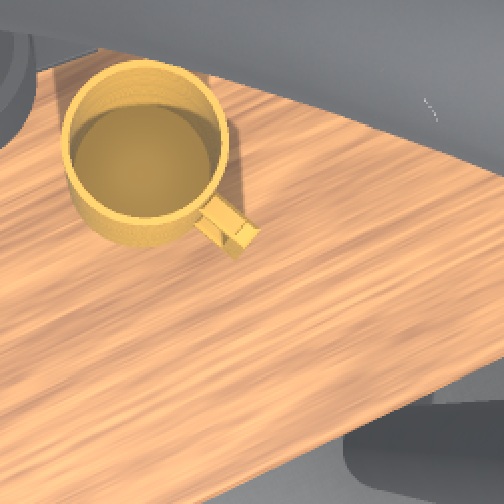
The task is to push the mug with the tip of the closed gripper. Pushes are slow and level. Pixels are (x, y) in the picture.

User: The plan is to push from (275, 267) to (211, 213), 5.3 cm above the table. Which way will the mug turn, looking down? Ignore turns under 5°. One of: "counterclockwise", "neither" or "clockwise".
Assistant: neither
